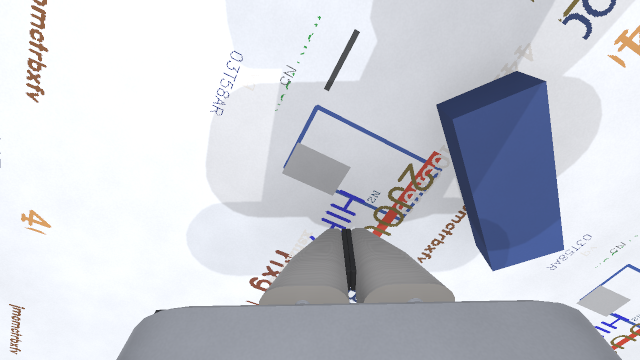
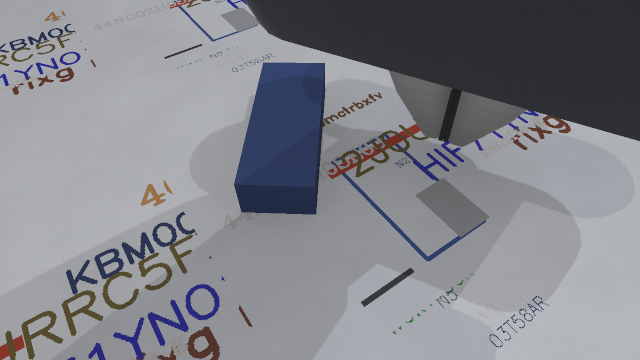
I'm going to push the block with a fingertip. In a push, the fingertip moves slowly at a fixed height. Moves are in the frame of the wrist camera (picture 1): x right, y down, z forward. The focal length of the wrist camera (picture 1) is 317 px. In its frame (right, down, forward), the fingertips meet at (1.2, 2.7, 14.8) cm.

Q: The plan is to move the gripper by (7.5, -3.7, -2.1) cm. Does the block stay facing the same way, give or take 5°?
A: No.

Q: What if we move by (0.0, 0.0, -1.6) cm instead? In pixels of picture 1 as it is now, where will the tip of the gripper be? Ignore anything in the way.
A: (348, 244)

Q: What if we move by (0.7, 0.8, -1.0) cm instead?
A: (362, 259)
